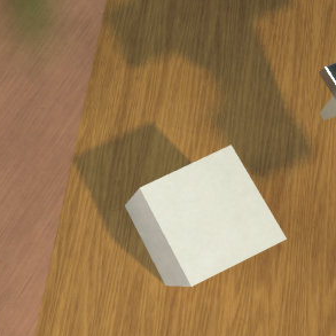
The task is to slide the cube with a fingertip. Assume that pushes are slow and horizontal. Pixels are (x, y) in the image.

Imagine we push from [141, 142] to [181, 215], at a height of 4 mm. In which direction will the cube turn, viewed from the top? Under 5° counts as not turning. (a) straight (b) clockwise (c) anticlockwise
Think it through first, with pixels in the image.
In the image, it goes mostly down.
The center of mass is at [196, 220]. Projected to the push's height, it's at [184, 225].
The push's line passes through the center of mass.
Pushing down, through the center of mass, slides it with almost no turn.
Answer: a
